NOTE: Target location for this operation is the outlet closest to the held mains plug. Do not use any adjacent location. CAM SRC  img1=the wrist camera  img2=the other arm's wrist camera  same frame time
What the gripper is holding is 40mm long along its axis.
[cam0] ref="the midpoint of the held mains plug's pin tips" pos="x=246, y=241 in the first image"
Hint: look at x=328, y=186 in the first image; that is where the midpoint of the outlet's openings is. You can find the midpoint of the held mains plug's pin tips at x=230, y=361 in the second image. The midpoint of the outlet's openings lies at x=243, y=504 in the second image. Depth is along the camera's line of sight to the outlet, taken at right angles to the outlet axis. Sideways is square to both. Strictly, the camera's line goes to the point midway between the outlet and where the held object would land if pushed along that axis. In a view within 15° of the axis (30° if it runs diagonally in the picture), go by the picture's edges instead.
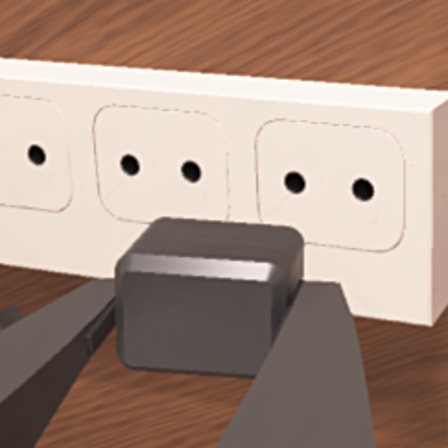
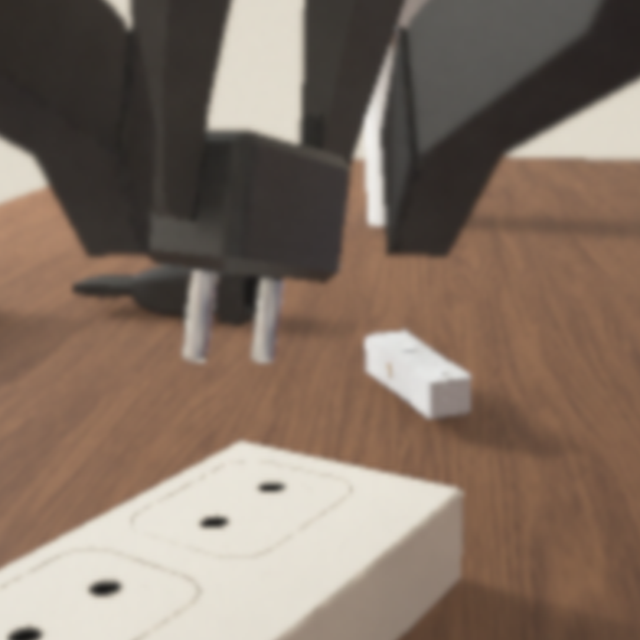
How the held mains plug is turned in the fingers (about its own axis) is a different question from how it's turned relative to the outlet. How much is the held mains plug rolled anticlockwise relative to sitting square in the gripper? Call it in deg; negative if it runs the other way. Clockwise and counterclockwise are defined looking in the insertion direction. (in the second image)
-4

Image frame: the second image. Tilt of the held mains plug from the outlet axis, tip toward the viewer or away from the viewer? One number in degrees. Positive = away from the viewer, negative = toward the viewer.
-12

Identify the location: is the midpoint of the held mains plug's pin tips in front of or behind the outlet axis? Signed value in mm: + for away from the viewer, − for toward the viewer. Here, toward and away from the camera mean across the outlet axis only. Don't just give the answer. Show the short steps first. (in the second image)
The second image: tip at x=230, y=361, outlet at x=243, y=504
The first image: tip at x=246, y=241, outlet at x=328, y=186
Let g be the gap along the axis, d the offset away from the second image's camera, and s the offset to the right in the second image
s ≈ -0.7 mm
In the second image it looks 26.3 mm out along the axis: 0.91 g + 0.42 d = 26.3
In the first image it looks 22.4 mm out along the axis: 0.5 g - 0.87 d - 0.02 s = 22.4
Solving: g = 32.2 mm, d = -7.2 mm
Final answer: -7.2

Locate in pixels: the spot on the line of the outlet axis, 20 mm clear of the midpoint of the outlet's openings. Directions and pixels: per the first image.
x=293, y=211

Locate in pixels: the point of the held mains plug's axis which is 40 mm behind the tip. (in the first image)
x=197, y=323

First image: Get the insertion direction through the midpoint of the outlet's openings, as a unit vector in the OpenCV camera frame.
[0.28, -0.24, 0.93]

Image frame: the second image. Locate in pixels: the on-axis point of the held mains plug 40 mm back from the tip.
x=256, y=144

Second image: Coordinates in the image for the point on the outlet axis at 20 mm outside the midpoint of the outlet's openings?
x=237, y=410

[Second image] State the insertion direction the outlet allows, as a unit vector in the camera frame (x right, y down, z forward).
[0.05, 0.94, 0.33]

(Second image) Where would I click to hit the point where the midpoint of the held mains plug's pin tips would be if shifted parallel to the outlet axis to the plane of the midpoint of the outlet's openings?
x=241, y=519

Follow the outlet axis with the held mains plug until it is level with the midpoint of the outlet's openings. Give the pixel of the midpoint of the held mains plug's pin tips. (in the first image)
x=307, y=198

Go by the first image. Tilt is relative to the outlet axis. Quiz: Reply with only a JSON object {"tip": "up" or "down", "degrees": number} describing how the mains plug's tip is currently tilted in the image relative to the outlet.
{"tip": "up", "degrees": 10}

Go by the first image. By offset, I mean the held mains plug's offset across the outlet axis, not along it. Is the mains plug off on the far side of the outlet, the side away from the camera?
Yes

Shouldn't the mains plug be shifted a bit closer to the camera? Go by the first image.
Yes
